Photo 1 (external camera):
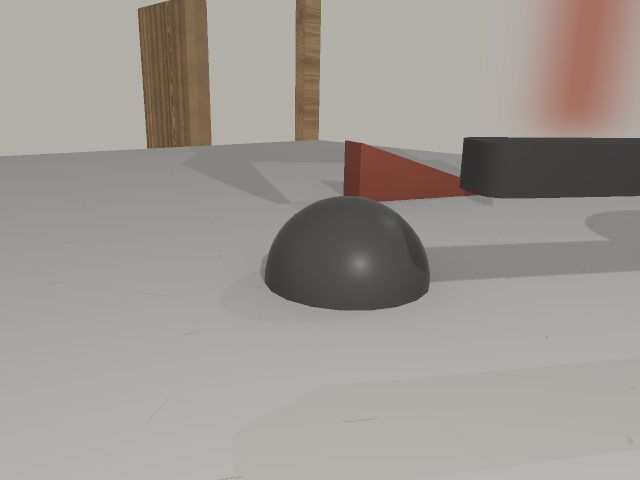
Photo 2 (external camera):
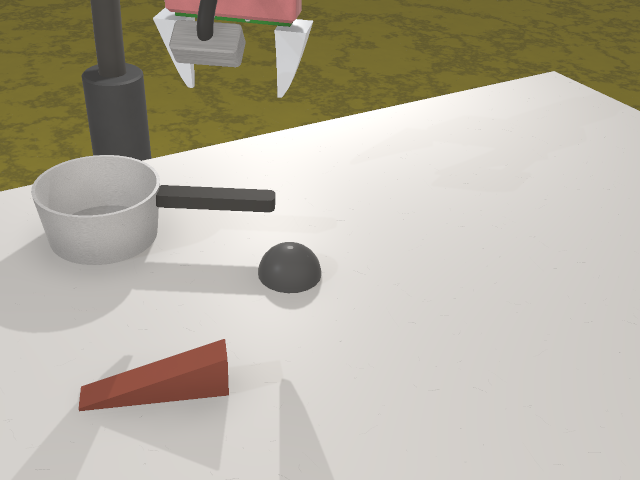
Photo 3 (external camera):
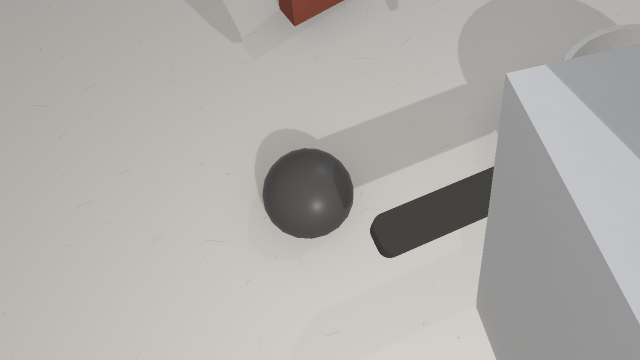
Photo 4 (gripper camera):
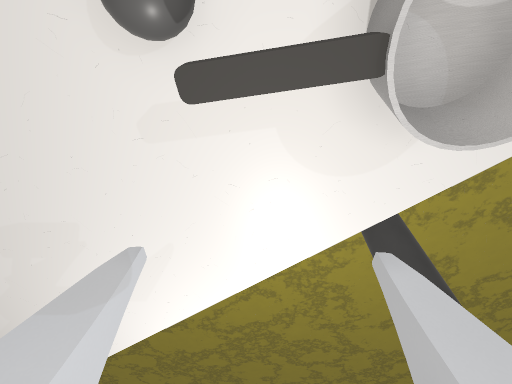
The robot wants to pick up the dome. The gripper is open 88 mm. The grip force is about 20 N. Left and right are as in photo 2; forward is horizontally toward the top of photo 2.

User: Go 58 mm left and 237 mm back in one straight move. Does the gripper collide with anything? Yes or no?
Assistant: No
